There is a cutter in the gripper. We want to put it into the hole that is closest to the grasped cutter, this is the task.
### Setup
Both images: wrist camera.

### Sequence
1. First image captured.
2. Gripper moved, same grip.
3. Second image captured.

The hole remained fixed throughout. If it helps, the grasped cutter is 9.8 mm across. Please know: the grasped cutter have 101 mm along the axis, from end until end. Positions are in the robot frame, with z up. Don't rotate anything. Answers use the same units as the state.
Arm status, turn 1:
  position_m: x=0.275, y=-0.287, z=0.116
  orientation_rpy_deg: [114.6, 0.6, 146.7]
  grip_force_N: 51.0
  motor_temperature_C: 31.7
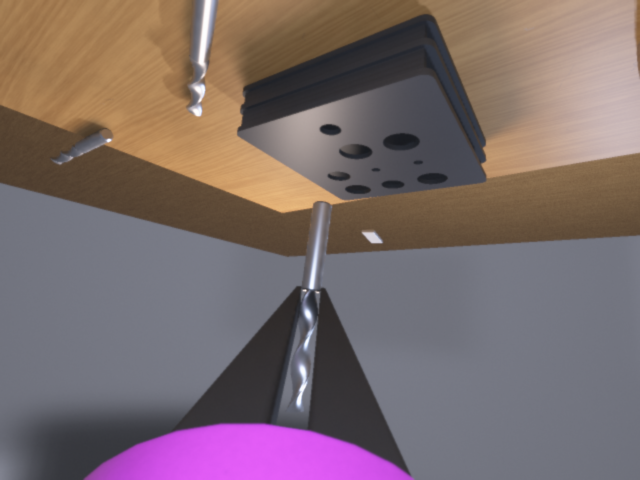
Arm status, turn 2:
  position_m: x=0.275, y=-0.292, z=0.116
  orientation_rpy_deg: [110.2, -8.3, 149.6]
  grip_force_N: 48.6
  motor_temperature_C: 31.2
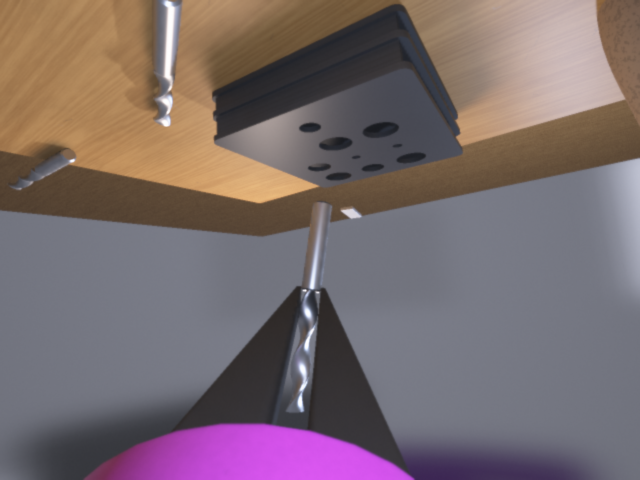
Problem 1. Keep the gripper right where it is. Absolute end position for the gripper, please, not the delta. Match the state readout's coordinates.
x=0.275, y=-0.292, z=0.116
